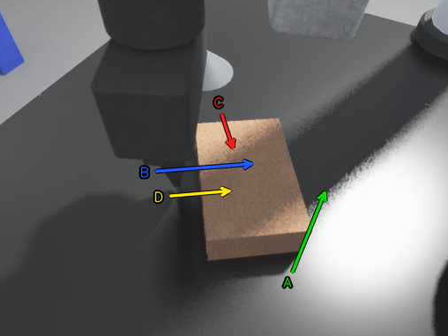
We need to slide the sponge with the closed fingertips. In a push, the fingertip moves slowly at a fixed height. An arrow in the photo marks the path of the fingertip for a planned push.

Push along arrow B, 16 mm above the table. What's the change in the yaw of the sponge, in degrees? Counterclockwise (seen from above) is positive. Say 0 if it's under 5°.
-30
